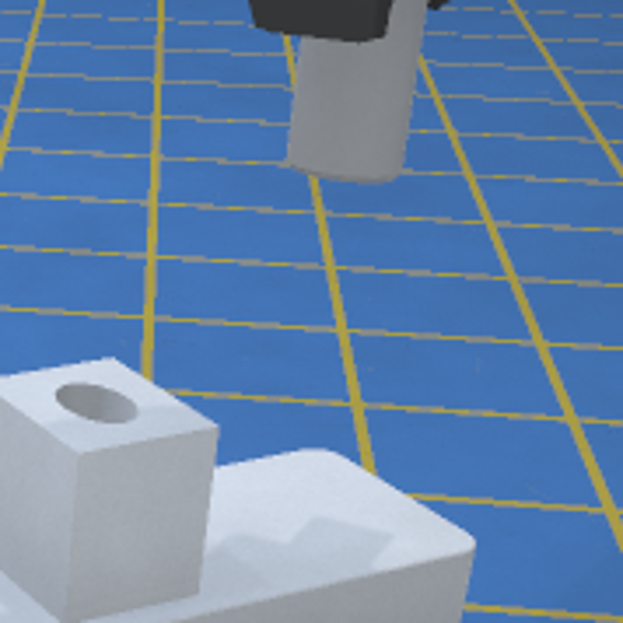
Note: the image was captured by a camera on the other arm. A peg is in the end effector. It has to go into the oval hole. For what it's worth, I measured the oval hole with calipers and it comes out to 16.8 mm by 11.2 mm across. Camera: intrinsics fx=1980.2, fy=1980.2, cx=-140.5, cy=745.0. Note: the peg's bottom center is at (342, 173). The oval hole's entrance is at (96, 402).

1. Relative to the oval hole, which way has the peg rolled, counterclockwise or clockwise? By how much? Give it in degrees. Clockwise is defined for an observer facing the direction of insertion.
33 deg counterclockwise
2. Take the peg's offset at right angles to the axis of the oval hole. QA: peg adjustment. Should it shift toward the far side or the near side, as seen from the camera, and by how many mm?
Far side, 3.2 mm
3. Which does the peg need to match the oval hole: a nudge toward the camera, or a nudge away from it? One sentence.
It needs a nudge away from the camera.
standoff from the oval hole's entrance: 38.9 mm
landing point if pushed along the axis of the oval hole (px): (303, 429)
